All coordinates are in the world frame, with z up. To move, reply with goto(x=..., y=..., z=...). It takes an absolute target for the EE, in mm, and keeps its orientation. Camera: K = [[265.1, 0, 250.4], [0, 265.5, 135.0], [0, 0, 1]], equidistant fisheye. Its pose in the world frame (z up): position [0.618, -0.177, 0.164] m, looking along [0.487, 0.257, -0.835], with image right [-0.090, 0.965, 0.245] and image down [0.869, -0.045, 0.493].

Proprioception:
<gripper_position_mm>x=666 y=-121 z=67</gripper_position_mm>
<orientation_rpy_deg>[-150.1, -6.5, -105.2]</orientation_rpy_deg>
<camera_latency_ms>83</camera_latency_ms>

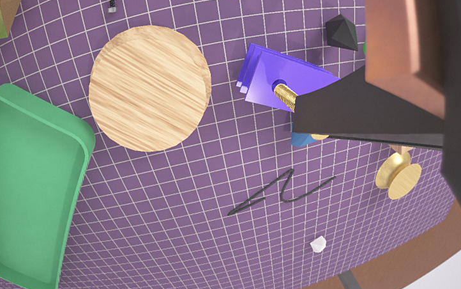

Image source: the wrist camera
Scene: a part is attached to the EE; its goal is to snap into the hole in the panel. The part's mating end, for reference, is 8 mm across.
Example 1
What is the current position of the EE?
x=666 y=-121 z=67
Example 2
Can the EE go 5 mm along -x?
goto(x=661, y=-121, z=67)
